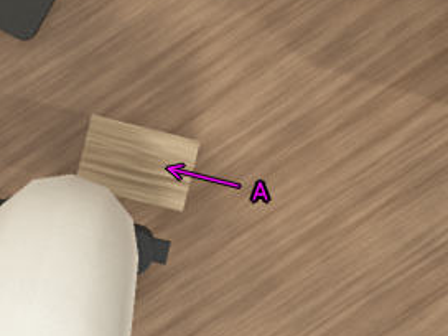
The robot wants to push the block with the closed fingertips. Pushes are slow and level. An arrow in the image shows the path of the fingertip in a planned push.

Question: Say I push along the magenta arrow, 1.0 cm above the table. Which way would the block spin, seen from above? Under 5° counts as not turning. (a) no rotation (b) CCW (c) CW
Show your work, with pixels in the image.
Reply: The push goes from [238, 186] to [168, 168].
In the image, it goes mostly left.
The center of mass is at [137, 162].
The push's line passes through the center of mass.
Pushing left, through the center of mass, slides it with almost no turn.
Answer: a
